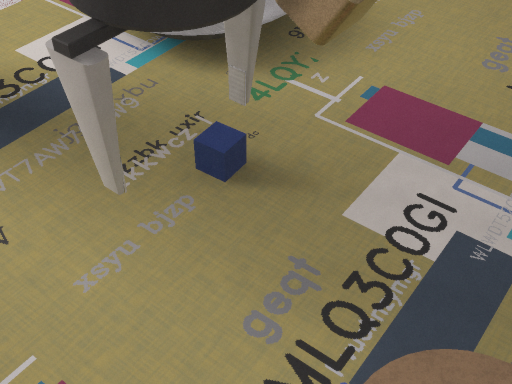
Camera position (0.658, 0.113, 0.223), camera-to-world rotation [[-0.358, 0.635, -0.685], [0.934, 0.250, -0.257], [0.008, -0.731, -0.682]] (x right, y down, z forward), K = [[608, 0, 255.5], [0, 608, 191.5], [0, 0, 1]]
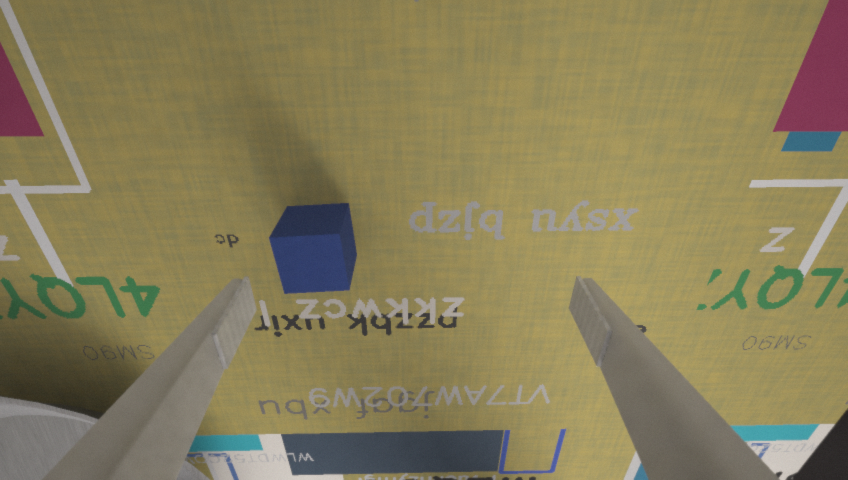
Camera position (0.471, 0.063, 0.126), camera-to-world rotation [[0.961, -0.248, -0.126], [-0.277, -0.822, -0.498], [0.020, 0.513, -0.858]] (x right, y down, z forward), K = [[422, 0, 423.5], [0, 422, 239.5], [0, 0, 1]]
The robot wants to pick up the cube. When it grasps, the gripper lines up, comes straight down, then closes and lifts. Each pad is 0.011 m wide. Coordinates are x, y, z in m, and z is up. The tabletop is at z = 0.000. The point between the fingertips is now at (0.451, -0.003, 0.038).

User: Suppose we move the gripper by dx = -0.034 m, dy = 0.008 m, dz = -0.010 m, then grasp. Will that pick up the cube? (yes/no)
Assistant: no

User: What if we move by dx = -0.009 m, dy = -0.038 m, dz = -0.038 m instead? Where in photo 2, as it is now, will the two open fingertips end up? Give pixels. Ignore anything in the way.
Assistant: (312, 312) and (528, 311)

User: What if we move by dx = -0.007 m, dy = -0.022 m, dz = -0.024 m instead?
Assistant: (289, 302) and (536, 301)

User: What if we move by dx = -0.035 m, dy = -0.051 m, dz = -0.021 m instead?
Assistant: (251, 383) and (475, 381)
